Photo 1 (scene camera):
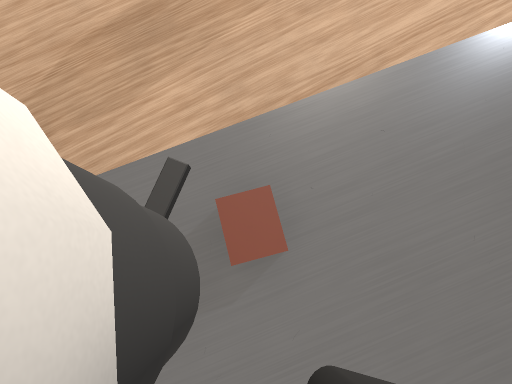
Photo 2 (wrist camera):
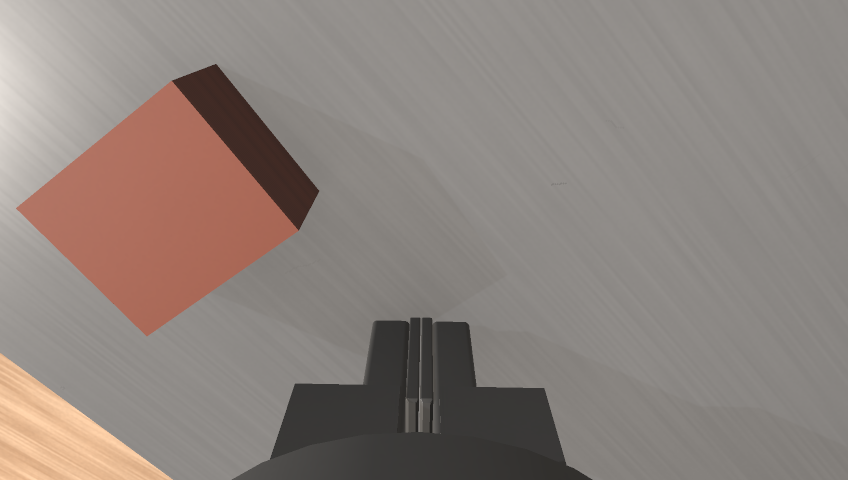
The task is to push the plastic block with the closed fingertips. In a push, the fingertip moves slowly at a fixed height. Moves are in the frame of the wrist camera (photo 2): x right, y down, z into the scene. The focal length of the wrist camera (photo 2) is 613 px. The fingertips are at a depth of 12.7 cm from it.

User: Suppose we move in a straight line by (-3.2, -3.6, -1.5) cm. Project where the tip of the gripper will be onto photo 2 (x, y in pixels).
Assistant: (243, 169)

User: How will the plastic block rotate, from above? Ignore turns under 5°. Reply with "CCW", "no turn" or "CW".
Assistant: CCW
